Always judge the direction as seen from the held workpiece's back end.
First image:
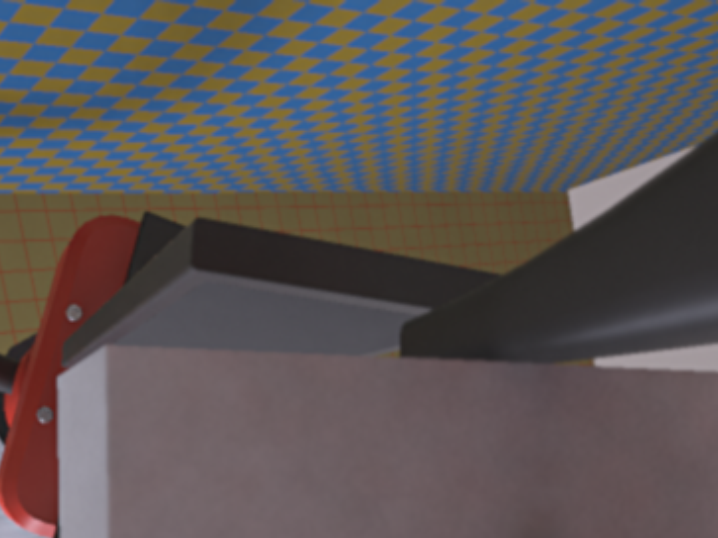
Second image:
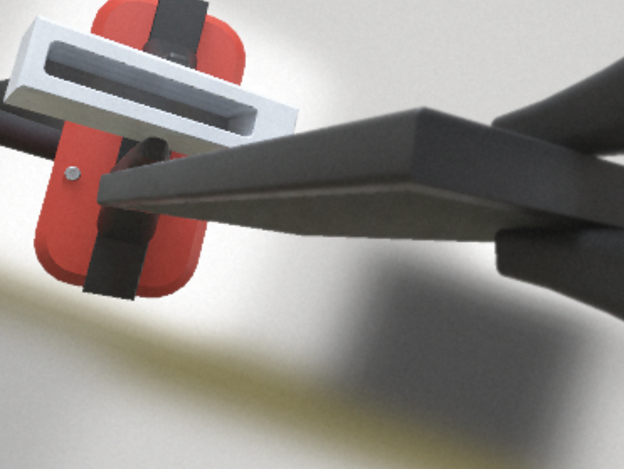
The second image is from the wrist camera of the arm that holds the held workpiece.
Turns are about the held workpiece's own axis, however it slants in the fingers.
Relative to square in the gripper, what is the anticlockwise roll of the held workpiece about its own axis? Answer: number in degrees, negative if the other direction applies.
-11
